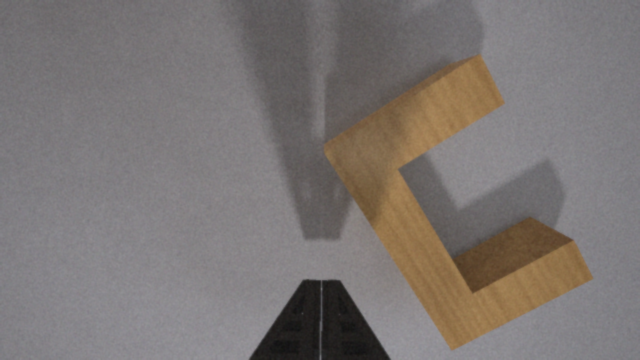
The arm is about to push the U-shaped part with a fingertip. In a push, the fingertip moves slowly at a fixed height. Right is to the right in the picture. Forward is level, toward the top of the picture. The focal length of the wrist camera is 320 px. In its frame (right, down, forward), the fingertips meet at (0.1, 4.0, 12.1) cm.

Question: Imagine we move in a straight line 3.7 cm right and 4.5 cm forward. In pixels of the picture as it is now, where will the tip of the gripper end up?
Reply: (429, 167)

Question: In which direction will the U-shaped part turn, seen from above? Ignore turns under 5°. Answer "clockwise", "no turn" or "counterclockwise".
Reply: clockwise

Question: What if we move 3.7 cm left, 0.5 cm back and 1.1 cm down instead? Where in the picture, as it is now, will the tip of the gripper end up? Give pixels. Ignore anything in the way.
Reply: (233, 280)

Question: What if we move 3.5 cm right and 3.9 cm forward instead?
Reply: (421, 184)

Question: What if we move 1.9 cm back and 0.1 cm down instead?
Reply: (321, 327)
